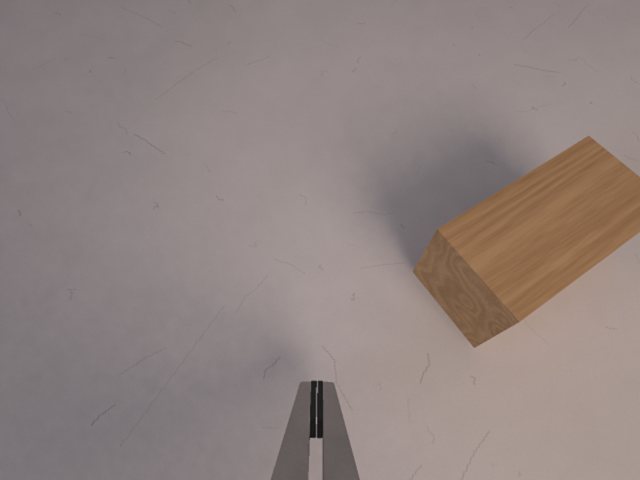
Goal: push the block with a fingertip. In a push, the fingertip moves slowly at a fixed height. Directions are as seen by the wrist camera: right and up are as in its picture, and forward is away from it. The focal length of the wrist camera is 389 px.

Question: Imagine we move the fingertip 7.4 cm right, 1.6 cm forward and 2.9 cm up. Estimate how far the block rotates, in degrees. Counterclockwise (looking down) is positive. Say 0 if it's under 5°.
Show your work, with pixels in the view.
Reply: The push goes from (317, 389) to (512, 296).
In the view, it goes mostly right.
The center of mass is at (531, 241). Projected to the push's height, it's at (524, 247).
The push's line passes below the center of mass.
Pushing right, below the center of mass, turns it counterclockwise.
Answer: 14

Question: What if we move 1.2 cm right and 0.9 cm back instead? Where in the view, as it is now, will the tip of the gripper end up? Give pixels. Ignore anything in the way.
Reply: (353, 400)

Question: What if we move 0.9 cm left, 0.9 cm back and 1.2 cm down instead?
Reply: (287, 439)

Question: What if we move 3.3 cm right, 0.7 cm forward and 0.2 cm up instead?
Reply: (408, 376)

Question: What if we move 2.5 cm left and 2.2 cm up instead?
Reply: (243, 325)
